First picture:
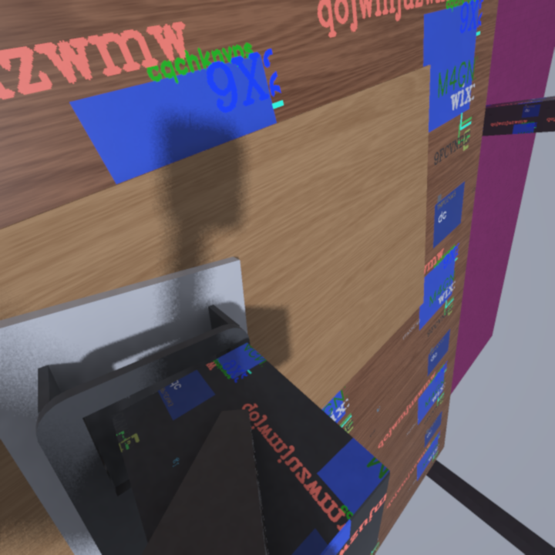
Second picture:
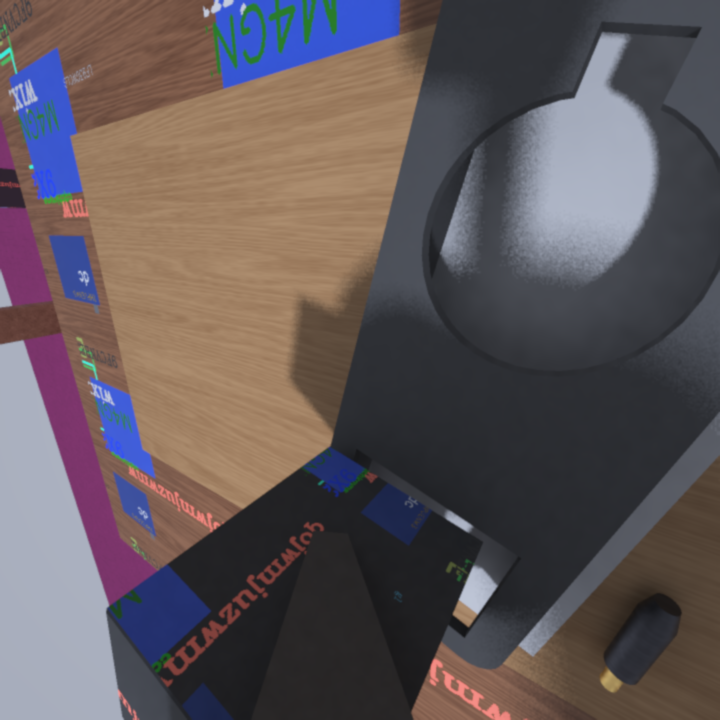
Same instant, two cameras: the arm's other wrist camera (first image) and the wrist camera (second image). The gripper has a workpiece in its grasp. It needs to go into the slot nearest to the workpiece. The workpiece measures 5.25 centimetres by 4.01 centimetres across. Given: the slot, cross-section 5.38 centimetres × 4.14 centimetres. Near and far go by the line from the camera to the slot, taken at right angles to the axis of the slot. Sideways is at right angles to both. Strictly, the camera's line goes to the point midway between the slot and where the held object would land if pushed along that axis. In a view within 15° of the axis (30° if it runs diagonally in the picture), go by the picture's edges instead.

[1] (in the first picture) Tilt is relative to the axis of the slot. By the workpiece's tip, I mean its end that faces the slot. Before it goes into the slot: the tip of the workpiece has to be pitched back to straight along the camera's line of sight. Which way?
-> Away from the lens
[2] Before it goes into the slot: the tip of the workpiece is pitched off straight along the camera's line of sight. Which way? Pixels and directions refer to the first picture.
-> Toward the lens
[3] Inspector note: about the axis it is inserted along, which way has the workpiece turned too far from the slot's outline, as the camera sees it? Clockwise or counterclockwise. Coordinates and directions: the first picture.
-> counterclockwise
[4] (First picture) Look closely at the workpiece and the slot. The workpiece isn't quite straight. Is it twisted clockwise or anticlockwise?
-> anticlockwise
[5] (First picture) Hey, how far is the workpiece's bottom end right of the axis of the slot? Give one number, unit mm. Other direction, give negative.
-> +7.8
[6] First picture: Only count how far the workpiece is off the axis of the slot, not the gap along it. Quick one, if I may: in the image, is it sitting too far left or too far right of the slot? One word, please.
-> right
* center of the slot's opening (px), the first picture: (177, 417)
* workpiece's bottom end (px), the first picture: (198, 410)
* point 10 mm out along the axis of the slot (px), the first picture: (186, 435)
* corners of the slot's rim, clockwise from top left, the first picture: (82, 418), (230, 347), (240, 417), (117, 496)
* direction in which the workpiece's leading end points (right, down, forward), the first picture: [-0.62, -0.32, 0.72]
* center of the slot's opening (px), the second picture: (409, 542)
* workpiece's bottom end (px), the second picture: (384, 535)
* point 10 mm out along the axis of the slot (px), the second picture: (394, 565)
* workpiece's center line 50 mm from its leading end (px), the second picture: (267, 685)
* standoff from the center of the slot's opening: 2.9 mm
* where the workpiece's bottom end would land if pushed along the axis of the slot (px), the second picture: (388, 529)
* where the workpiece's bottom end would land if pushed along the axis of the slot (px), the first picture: (195, 405)
